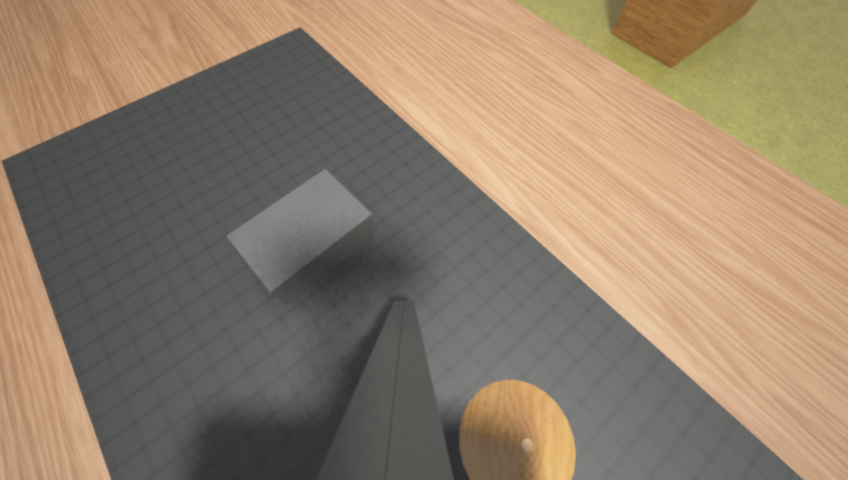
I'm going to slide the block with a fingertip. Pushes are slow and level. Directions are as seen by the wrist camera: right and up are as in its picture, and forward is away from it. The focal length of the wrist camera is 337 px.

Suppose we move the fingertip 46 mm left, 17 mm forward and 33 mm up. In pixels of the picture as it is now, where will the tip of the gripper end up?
(321, 244)

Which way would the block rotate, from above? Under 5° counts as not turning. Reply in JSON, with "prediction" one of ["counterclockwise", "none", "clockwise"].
{"prediction": "none"}

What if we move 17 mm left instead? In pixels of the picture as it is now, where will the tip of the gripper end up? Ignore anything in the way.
(370, 312)

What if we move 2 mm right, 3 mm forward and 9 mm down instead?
(409, 329)

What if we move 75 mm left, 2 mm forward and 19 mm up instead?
(252, 272)
